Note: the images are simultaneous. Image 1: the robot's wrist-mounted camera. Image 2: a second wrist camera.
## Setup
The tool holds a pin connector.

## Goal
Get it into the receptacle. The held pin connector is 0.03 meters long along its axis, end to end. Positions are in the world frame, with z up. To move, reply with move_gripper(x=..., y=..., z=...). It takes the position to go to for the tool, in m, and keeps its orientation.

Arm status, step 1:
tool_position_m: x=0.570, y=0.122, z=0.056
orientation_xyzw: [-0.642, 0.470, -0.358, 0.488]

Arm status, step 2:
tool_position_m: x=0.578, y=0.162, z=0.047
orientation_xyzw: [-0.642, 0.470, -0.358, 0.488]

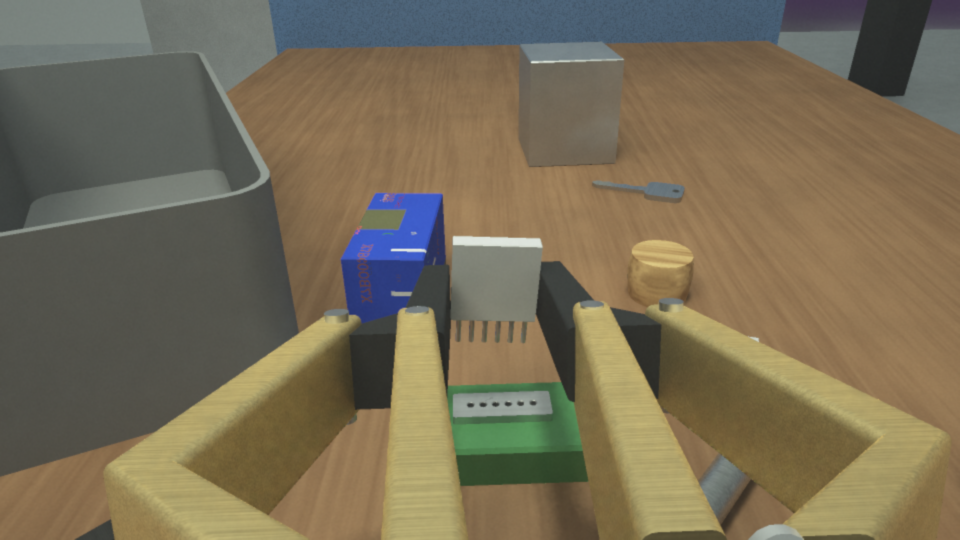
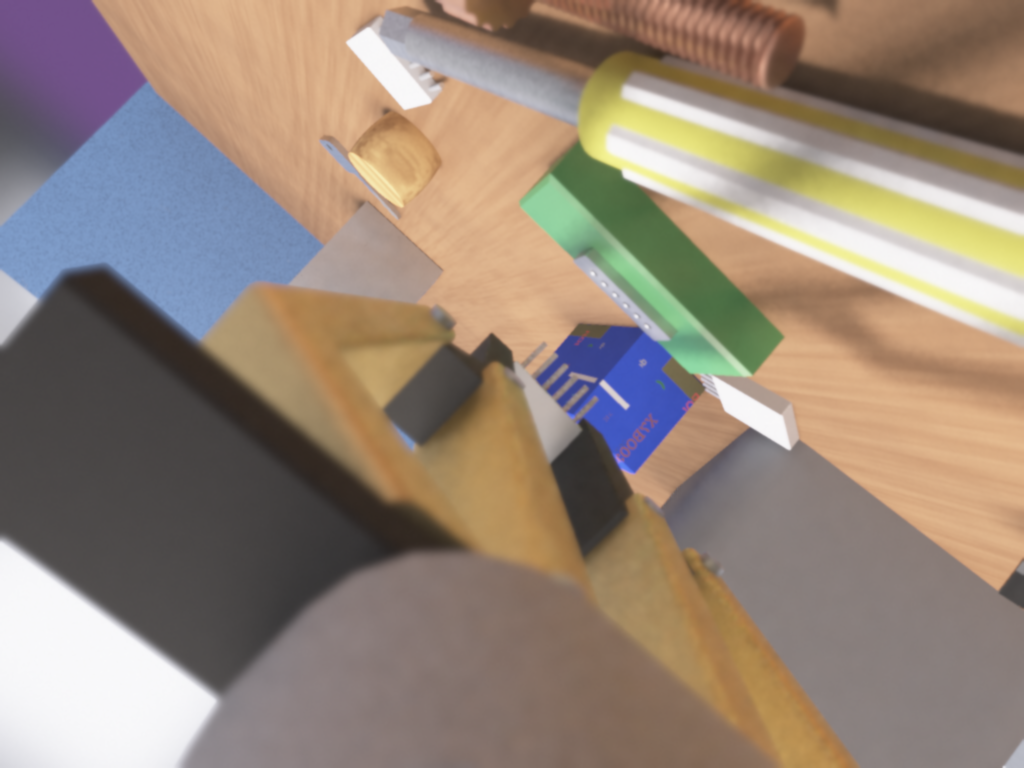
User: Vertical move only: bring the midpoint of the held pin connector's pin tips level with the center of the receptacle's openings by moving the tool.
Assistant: move_gripper(x=0.578, y=0.162, z=0.028)
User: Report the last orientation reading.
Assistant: [-0.642, 0.470, -0.358, 0.488]
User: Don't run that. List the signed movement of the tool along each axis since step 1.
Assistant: x=0.008, y=0.040, z=-0.009
